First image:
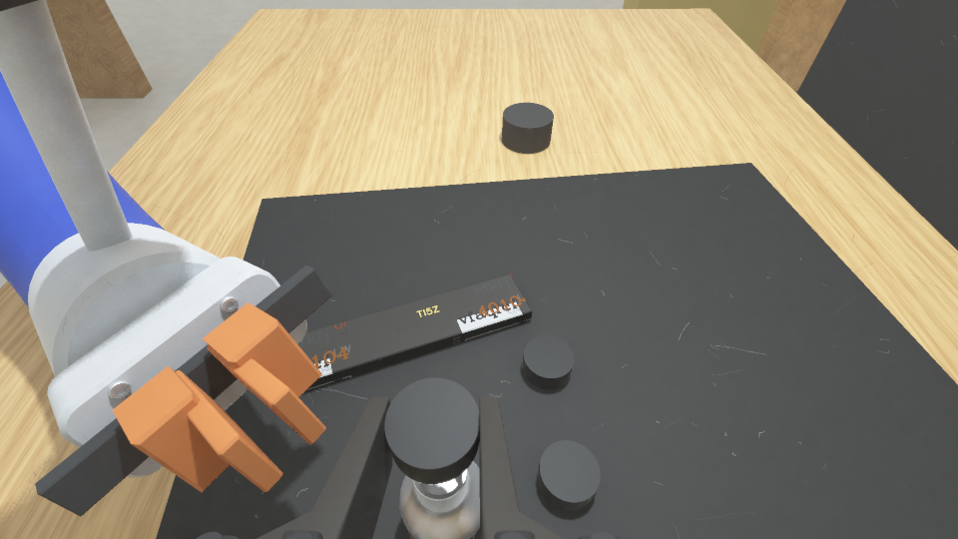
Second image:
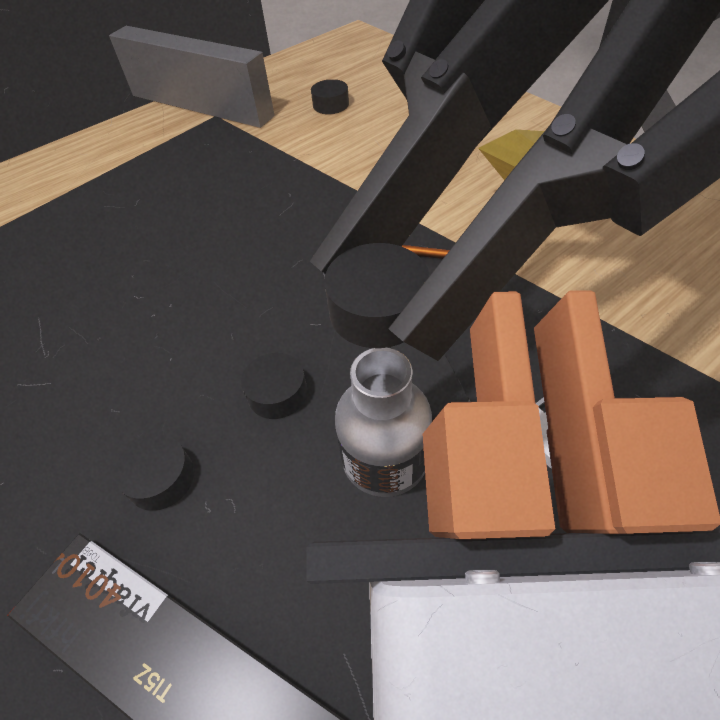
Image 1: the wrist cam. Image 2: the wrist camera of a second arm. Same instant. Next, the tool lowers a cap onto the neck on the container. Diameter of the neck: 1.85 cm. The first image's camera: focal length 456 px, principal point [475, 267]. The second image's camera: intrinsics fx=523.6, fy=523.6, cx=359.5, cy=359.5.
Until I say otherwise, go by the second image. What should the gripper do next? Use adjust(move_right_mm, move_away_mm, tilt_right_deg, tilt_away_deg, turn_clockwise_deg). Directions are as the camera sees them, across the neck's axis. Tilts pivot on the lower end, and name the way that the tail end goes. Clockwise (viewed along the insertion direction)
adjust(0.0, -0.2, 0, 0, 0)
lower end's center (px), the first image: [435, 437]
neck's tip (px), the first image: [439, 470]
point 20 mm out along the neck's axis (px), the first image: [435, 445]
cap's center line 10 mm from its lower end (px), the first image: [432, 422]
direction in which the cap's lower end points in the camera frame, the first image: [0.00, 0.68, 0.73]
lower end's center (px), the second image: [378, 310]
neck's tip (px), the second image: [381, 370]
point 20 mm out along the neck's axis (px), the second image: [379, 326]
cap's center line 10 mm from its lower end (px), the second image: [377, 282]
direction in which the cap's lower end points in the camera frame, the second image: [0.06, 0.60, 0.79]
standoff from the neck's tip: 26.1 mm
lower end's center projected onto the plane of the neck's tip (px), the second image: [381, 370]
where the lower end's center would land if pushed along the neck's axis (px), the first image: [440, 470]
